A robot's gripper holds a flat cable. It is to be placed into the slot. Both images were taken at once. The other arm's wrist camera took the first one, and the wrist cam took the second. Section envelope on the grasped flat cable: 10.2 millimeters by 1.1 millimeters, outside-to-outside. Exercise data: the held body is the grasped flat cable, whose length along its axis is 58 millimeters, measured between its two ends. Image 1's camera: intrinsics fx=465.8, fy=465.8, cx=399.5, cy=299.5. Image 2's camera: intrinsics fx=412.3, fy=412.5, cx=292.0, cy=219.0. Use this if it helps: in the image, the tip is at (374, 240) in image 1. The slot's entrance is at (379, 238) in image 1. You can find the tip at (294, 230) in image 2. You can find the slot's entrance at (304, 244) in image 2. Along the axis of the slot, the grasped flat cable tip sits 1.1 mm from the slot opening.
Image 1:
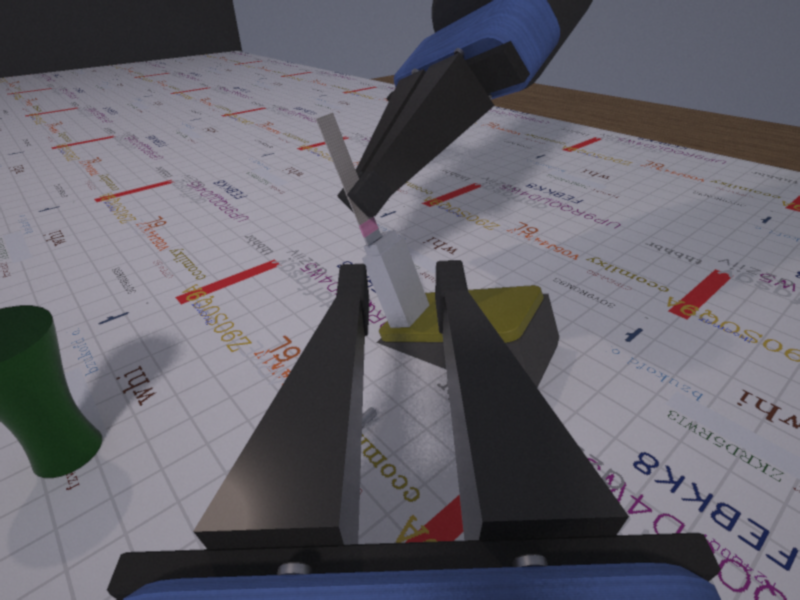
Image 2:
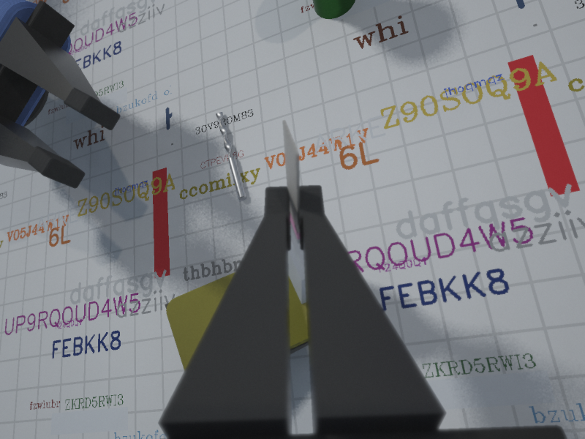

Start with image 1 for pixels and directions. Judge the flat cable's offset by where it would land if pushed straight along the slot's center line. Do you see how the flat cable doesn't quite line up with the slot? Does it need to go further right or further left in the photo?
It needs to go further right.

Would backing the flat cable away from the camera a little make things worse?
No

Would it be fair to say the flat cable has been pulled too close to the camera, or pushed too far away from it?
pulled

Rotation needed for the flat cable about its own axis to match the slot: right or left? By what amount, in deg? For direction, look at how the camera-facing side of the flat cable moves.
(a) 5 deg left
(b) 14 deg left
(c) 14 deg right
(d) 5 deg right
d

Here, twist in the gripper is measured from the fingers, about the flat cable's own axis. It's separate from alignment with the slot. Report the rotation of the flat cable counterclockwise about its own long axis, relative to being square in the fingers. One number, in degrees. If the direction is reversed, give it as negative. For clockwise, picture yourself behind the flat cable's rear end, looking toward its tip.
17
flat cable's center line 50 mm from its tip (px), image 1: (331, 134)
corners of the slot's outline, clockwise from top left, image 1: (372, 242), (384, 233), (386, 233), (374, 242)
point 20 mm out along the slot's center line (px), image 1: (364, 198)
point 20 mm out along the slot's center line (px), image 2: (305, 221)
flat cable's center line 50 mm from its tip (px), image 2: (291, 155)
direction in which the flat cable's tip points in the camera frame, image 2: [0.02, 0.41, 0.91]
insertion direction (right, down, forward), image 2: [0.02, 0.41, 0.91]
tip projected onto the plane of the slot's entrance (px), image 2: (294, 231)
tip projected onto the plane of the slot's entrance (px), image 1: (375, 242)
